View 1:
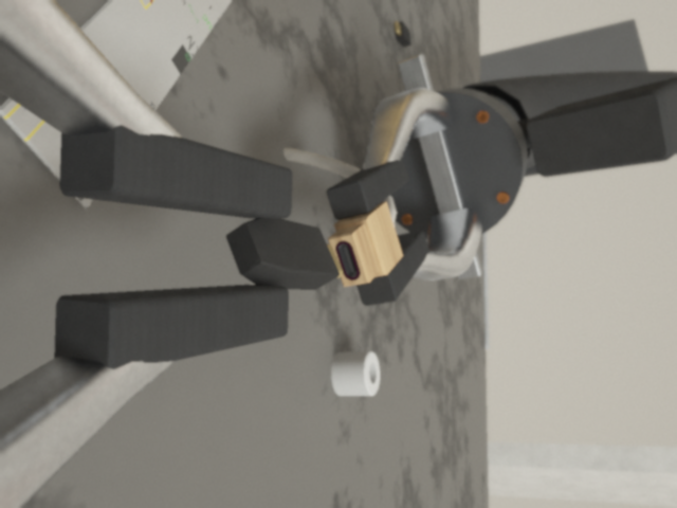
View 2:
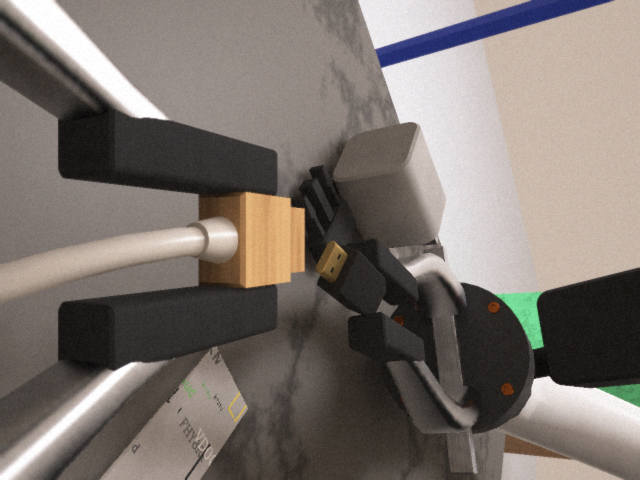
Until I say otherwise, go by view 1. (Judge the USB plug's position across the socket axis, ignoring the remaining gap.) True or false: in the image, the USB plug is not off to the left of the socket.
True
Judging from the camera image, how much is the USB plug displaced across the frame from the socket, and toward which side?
1 mm toward the right
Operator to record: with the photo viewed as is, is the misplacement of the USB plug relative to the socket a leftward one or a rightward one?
Rightward
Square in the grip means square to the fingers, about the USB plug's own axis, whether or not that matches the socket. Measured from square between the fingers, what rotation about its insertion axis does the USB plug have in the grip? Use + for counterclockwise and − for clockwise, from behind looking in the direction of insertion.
30°
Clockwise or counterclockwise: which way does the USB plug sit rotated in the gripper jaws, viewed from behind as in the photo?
Counterclockwise
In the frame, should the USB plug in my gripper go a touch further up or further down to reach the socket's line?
down
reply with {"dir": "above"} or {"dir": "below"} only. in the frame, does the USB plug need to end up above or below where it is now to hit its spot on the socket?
{"dir": "below"}
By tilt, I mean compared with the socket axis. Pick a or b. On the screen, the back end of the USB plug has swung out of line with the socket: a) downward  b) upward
b
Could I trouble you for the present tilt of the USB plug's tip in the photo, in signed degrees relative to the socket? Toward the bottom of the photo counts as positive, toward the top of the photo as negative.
+23°
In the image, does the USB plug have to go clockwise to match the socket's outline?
Yes.
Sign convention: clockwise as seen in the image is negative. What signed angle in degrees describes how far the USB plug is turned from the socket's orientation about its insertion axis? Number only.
18
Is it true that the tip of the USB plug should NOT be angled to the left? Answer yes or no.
no
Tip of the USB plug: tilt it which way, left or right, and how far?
7° to the left
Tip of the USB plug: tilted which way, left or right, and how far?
7° to the right
